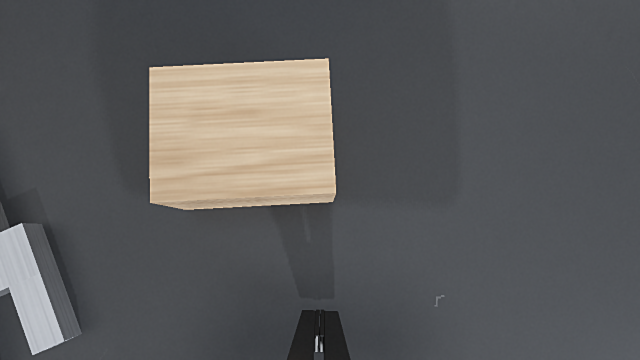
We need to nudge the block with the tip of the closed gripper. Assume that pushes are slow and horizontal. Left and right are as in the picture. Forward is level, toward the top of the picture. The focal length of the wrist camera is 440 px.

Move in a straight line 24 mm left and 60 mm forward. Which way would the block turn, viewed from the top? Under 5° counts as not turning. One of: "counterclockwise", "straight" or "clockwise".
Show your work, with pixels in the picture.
The push goes from (319, 317) to (263, 171).
In the picture, it goes mostly up.
The center of mass is at (250, 141). Projected to the push's height, it's at (254, 147).
The push's line passes through the center of mass.
Pushing up, through the center of mass, slides it with almost no turn.
Answer: straight
